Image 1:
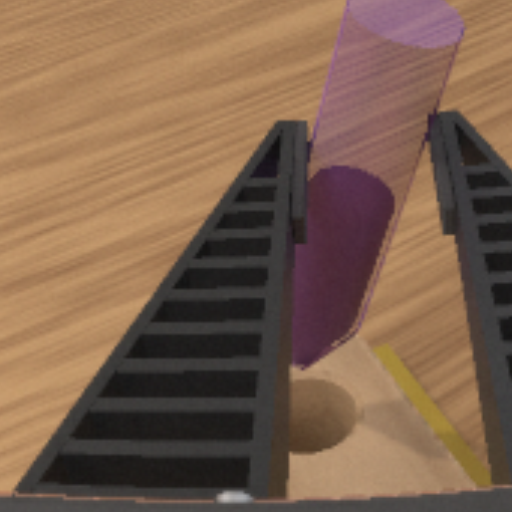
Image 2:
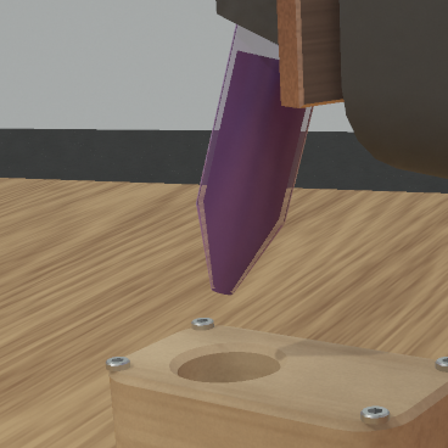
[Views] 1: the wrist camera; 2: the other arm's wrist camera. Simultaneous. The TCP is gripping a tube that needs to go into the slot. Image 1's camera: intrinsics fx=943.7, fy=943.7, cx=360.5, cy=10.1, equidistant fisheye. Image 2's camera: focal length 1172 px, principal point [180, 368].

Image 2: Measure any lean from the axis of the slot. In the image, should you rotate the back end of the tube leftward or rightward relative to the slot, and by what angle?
Leftward, 16°

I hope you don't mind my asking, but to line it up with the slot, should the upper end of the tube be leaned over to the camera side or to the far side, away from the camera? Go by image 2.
Camera side
